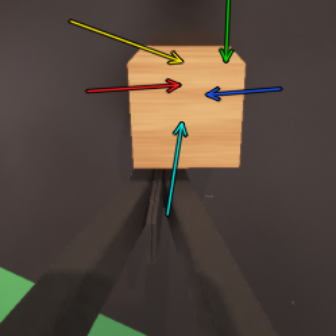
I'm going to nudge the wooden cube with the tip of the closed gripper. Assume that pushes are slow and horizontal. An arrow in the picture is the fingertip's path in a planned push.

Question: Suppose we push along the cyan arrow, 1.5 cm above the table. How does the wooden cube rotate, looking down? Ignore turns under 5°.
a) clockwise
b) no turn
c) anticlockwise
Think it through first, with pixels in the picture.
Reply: The push goes from [167, 215] to [181, 123].
In the picture, it goes mostly up.
The center of mass is at [186, 101].
The push's line passes through the center of mass.
Pushing up, through the center of mass, slides it with almost no turn.
Answer: b
